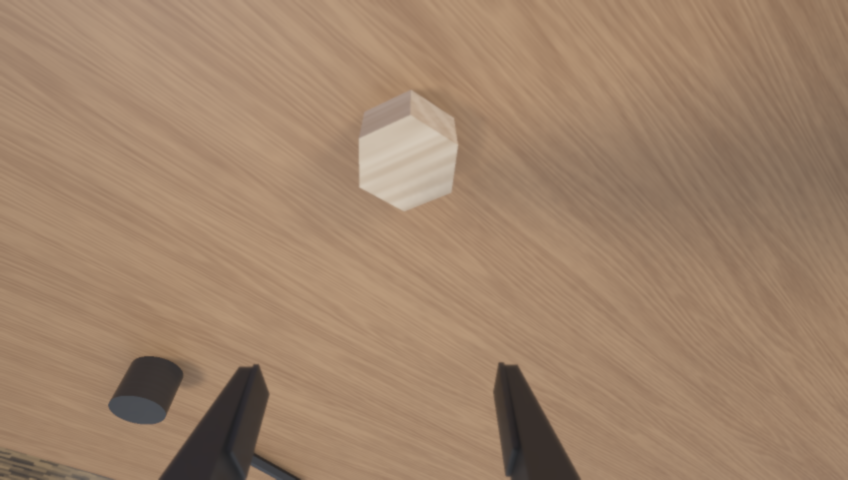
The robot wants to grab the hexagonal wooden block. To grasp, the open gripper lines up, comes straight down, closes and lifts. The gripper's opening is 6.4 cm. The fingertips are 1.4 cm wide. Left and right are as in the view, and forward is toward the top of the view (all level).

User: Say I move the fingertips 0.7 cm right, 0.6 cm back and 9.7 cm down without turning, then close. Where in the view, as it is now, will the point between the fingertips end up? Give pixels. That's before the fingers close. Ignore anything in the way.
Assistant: [408, 197]

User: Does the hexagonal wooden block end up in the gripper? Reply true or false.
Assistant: false
